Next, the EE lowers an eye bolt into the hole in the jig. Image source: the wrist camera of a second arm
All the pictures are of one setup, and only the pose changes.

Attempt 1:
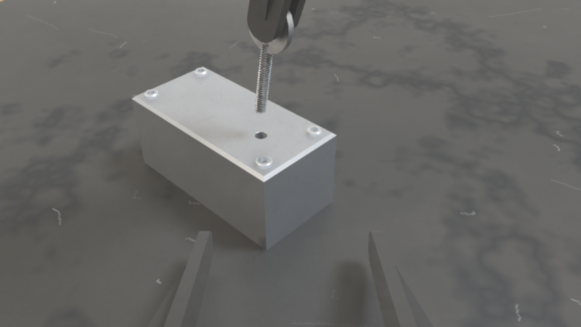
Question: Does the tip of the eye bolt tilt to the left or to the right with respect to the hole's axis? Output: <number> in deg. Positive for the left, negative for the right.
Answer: 8

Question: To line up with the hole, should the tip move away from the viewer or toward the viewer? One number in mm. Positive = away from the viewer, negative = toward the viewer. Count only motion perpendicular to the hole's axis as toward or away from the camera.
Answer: 0.1

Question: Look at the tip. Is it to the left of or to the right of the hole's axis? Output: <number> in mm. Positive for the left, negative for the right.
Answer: 0.0
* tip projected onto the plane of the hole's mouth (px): (260, 135)

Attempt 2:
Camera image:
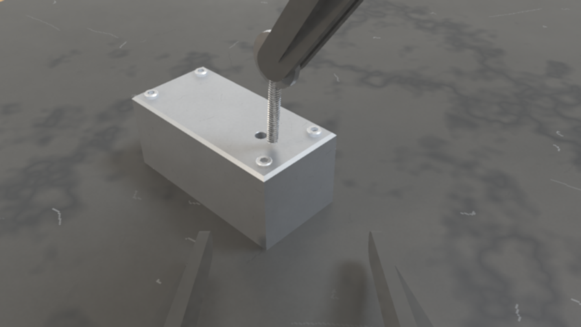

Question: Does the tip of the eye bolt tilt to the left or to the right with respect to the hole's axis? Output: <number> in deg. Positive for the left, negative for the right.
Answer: 3

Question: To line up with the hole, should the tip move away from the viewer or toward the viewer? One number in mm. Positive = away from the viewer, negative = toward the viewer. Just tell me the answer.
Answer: 7.0

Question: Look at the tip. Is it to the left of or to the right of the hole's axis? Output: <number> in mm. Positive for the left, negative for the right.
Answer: -3.8
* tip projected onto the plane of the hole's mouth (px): (272, 146)

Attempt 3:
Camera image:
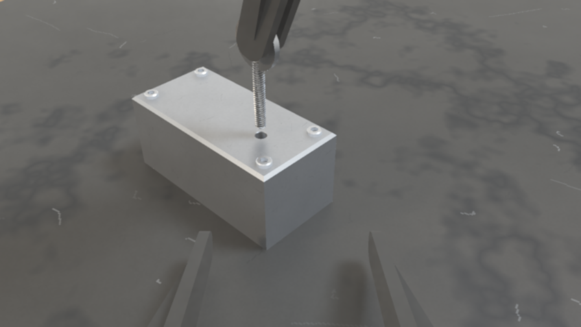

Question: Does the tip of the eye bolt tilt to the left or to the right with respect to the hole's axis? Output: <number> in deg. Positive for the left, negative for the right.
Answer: 0

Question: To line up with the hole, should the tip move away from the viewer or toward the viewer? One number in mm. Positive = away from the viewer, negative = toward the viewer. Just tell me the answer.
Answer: 0.0

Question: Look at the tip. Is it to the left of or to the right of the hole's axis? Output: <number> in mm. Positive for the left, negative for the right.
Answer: 0.0
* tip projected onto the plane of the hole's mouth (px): (261, 135)

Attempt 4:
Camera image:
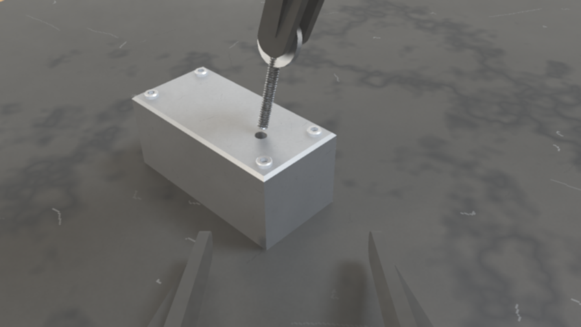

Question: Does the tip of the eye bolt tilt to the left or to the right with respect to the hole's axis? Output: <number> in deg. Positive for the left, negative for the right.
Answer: 12

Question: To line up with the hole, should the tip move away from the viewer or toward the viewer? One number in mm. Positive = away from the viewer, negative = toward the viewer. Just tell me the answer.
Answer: -1.5

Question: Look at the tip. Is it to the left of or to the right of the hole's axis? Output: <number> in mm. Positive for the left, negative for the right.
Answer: -0.6
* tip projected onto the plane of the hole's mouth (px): (262, 132)

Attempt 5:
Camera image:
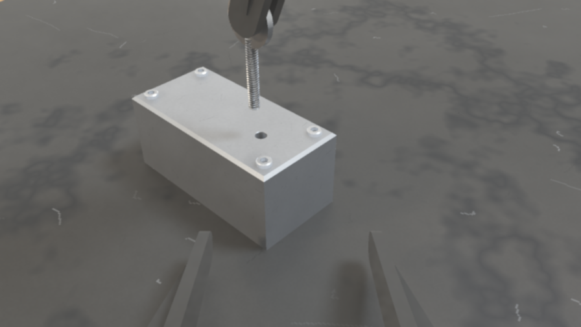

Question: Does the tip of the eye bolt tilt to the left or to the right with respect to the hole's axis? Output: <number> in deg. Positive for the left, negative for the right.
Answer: 0

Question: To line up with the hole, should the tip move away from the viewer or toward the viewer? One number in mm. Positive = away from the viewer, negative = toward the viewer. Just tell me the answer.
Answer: 0.4

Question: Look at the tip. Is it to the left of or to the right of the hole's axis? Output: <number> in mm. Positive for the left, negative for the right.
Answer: 1.9
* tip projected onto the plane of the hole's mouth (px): (255, 136)

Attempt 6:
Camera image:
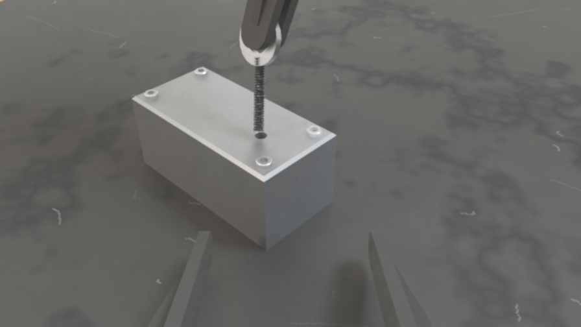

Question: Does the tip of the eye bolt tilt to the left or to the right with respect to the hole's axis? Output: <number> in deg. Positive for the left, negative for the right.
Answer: 3

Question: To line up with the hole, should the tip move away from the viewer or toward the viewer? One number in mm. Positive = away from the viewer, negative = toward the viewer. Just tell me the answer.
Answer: 1.6

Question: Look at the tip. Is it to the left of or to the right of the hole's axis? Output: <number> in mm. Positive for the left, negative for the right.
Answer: 0.8
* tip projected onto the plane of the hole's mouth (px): (258, 137)

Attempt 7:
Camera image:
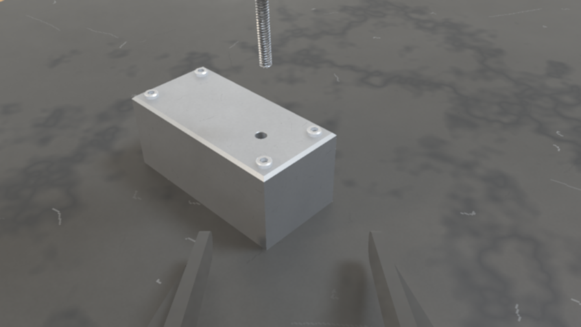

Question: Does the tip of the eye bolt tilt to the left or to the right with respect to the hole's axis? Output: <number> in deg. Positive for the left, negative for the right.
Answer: -2

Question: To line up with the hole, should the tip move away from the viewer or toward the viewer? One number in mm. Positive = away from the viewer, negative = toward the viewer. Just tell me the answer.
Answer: 0.5

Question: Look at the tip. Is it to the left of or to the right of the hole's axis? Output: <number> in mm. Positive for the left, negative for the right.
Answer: -2.4
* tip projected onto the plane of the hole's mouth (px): (267, 135)

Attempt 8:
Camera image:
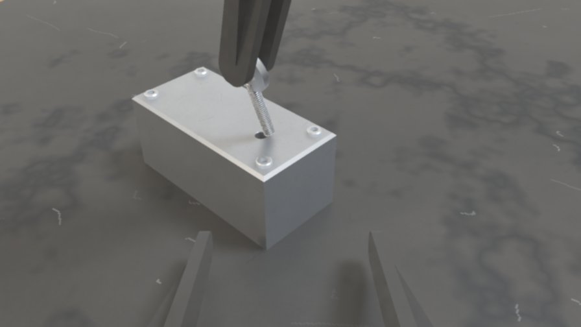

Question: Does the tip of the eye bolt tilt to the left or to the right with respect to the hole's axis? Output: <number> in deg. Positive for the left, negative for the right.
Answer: -12

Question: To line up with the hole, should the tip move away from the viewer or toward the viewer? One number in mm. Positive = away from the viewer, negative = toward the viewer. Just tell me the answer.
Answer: 0.2

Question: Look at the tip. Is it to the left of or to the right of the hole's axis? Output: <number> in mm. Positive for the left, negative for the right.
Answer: -2.9
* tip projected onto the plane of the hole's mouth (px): (269, 135)
